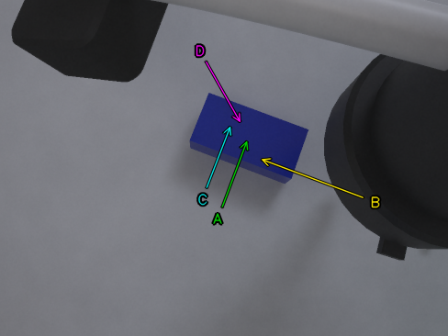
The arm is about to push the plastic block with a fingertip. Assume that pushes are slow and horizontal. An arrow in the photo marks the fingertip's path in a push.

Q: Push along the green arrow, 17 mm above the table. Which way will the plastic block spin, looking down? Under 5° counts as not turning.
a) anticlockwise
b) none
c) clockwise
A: b
